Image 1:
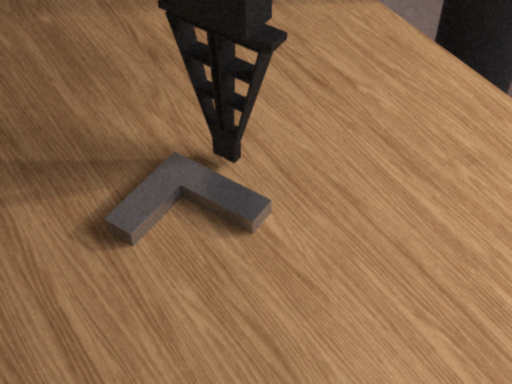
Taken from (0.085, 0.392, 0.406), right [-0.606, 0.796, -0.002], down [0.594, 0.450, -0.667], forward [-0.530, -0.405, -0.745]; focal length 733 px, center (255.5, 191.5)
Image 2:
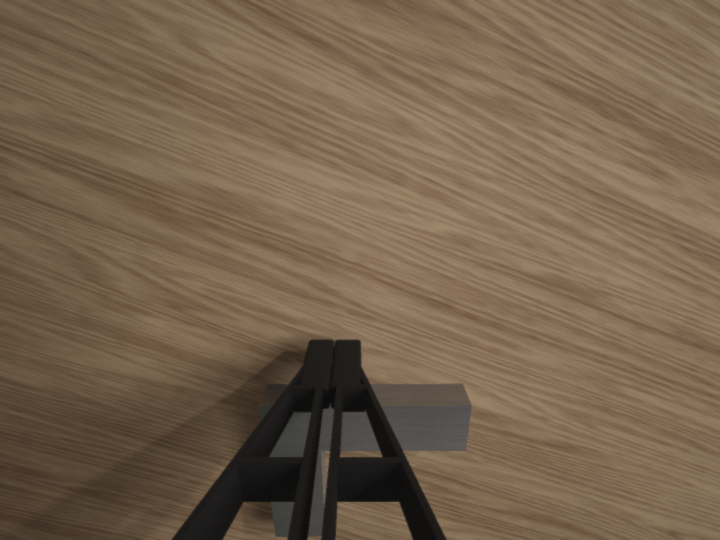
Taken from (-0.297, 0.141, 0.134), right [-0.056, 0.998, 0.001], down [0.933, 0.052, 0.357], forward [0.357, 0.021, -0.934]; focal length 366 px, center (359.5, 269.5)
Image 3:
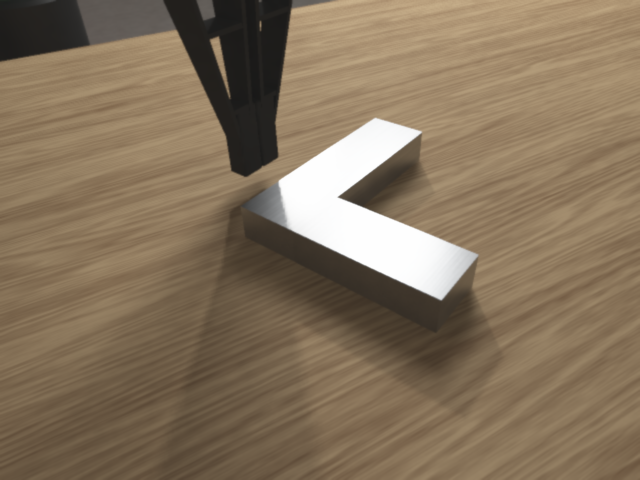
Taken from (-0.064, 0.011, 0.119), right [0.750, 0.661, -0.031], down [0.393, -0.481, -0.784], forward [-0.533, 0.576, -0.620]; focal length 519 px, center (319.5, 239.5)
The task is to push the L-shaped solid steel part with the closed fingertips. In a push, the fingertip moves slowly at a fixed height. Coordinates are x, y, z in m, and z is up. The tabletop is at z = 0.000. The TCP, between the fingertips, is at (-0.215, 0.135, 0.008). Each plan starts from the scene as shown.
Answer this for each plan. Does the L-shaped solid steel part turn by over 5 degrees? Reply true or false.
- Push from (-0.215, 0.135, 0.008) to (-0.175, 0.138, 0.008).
false
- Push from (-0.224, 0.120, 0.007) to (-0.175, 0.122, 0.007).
true
